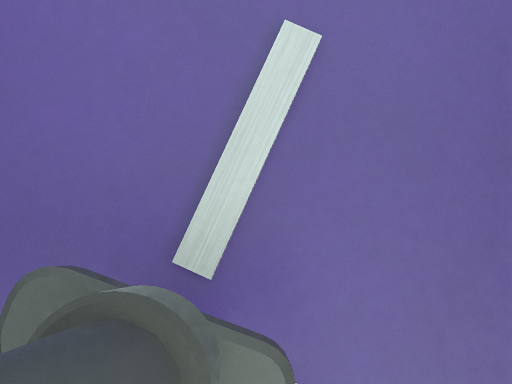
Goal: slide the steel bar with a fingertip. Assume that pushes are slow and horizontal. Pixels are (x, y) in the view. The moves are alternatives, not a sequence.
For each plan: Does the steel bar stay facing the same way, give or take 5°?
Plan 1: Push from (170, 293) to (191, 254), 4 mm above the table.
Yes.
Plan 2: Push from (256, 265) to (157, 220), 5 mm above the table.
No.
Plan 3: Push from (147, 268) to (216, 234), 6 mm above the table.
No.
